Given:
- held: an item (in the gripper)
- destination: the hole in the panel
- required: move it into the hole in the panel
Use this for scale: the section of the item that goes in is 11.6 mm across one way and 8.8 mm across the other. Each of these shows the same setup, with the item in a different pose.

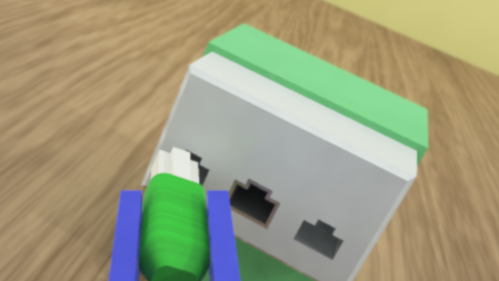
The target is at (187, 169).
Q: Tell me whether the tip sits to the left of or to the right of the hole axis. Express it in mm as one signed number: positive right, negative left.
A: -2.9
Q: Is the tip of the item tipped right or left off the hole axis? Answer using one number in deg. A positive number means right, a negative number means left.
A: -20
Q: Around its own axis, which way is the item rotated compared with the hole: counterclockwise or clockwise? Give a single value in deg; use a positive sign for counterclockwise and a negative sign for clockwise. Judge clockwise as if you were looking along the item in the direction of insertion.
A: -1
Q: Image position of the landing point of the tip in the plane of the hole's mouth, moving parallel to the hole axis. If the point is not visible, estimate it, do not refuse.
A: (177, 162)

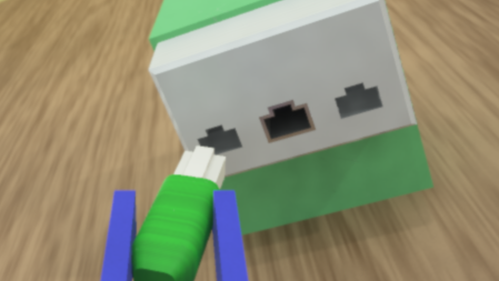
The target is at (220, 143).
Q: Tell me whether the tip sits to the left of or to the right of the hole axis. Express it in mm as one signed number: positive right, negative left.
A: -3.7
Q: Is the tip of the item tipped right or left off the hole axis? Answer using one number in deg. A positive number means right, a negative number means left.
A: 9
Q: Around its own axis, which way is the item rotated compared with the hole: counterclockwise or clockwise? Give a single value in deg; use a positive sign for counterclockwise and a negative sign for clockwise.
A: -22
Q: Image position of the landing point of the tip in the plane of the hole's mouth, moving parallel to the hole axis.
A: (207, 144)

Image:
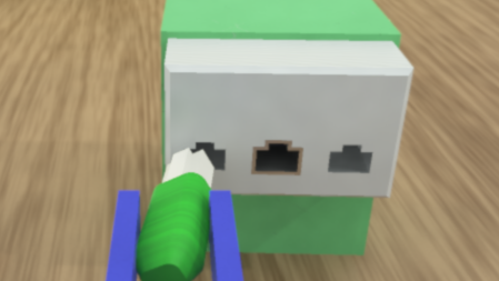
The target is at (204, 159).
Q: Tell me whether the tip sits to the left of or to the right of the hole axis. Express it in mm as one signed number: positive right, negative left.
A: -3.9
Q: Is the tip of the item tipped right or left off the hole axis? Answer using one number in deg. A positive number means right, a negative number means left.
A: 6
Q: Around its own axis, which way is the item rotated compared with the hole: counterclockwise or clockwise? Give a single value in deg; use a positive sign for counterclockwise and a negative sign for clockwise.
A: 30
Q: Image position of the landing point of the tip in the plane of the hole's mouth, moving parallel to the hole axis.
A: (190, 163)

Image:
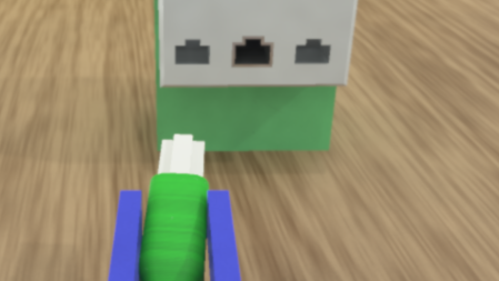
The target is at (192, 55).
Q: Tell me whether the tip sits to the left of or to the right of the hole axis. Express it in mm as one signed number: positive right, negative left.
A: -4.1
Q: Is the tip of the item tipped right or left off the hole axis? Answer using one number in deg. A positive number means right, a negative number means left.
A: 5
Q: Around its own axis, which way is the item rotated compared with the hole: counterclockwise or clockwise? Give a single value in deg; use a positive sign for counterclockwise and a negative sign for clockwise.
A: 0
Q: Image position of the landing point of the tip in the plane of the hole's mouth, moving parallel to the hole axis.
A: (181, 79)

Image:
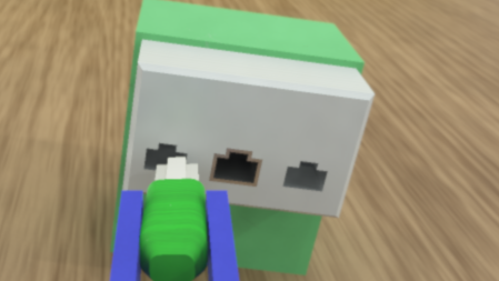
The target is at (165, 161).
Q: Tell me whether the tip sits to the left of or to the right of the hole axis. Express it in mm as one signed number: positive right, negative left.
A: 3.7
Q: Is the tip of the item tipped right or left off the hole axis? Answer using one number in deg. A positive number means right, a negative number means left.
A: 1
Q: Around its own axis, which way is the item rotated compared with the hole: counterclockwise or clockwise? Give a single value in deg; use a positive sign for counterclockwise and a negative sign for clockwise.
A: 11
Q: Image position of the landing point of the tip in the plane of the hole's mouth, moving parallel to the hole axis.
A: (177, 169)
